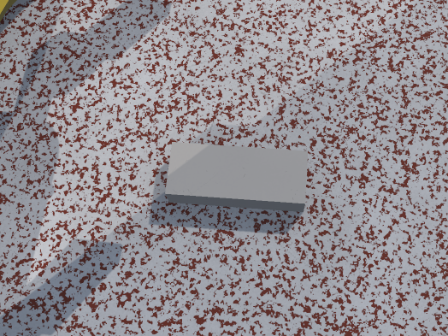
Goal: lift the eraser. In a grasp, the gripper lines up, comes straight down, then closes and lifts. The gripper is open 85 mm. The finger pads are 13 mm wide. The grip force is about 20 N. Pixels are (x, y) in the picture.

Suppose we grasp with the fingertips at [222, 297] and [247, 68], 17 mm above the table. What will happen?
The fingers miss it, and close on air.
